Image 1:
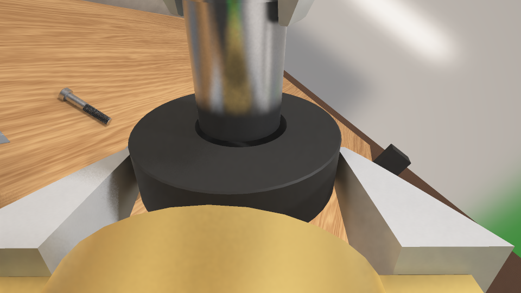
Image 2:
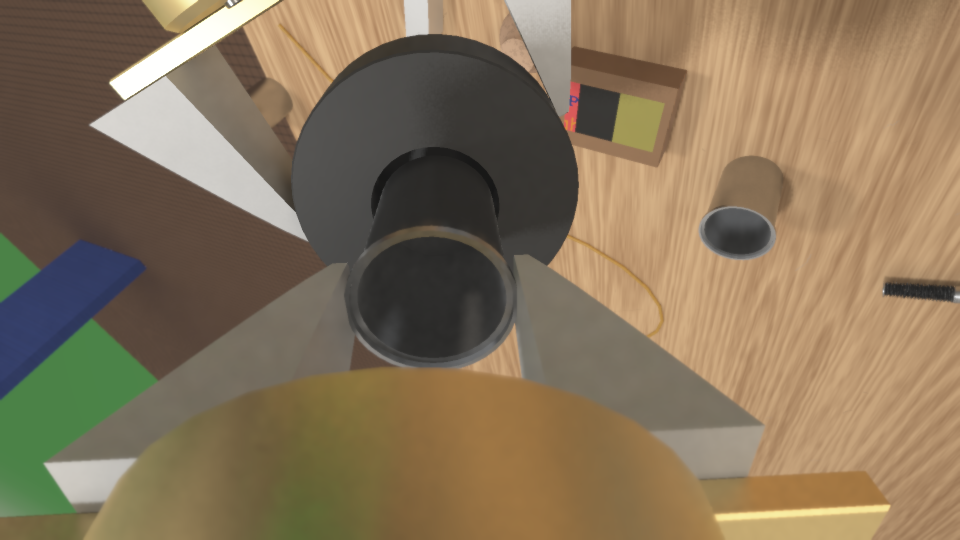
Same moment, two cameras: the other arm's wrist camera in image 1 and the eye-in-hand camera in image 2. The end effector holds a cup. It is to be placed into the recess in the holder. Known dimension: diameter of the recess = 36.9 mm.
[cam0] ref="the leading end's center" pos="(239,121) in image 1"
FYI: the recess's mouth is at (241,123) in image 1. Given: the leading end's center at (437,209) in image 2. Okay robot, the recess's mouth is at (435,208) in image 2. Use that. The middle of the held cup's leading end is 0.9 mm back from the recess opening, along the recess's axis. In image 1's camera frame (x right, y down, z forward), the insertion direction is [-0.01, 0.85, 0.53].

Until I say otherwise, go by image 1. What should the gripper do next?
It's lined up and straight, so slide it straight in.
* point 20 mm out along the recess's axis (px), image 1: (239,74)
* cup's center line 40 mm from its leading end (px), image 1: (236,13)
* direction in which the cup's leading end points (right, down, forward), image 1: [-0.01, 0.85, 0.53]
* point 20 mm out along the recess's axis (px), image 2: (433,242)
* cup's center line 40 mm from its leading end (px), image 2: (433,287)
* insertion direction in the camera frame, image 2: [-0.04, -0.54, 0.84]
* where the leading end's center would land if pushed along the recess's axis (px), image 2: (437,207)
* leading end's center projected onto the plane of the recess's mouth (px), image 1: (239,122)
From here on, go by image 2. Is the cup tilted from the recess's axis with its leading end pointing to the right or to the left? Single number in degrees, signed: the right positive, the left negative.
0.0
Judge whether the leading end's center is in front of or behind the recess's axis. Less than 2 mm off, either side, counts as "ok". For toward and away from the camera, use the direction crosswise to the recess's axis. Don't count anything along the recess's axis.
ok
